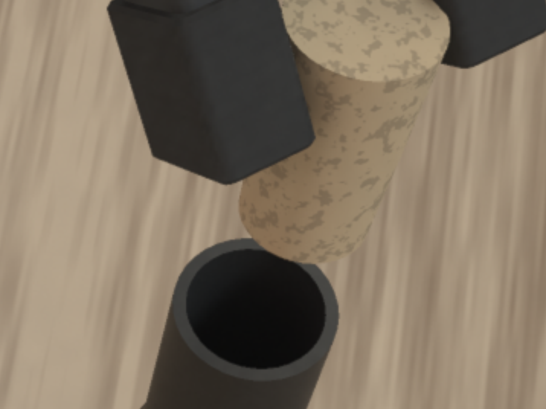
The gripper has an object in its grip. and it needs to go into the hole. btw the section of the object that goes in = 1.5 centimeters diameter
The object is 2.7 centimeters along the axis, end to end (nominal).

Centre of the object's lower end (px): x=304, y=212
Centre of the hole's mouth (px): x=255, y=308
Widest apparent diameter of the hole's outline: 141 px
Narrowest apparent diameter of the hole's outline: 118 px
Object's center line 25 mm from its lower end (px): x=360, y=36
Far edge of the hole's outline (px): x=274, y=252
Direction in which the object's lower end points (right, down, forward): [-0.06, 0.53, 0.84]
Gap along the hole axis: 19.8 mm
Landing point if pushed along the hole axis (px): x=270, y=312
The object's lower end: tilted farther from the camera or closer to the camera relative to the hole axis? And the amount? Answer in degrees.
Closer, 7.1°
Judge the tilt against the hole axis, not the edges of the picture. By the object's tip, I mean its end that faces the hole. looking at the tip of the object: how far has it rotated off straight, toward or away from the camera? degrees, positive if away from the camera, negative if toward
-7.1°
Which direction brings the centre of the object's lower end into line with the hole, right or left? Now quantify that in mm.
Left, 1.7 mm
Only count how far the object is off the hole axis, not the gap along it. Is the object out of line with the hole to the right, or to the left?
right
